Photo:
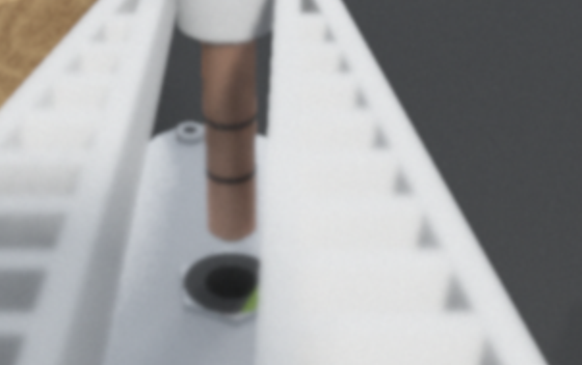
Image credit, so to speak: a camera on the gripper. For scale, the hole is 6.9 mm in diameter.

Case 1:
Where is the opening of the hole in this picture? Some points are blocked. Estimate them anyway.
[231, 282]
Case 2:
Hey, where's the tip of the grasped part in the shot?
[232, 232]
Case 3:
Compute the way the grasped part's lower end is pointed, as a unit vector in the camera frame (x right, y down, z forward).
[0.00, 0.92, 0.39]
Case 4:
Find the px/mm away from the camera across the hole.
5.1
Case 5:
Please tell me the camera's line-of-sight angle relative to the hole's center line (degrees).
51.3
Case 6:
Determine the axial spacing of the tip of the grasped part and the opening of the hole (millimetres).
6
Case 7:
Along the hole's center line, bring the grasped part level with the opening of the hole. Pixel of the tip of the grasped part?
[230, 272]
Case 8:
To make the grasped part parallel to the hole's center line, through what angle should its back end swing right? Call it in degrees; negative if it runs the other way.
+3.0
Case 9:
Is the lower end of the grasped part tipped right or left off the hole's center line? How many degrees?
3.0 degrees right
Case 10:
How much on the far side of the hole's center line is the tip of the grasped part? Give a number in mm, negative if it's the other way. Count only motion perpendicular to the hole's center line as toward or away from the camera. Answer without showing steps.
+2
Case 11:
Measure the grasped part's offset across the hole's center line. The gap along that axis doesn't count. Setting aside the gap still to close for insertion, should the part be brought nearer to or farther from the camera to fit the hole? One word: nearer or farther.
nearer
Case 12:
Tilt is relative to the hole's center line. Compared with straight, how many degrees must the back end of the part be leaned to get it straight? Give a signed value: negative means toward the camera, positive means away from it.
-2.4°
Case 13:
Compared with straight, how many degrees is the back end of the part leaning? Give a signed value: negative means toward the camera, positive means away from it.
+2.4°
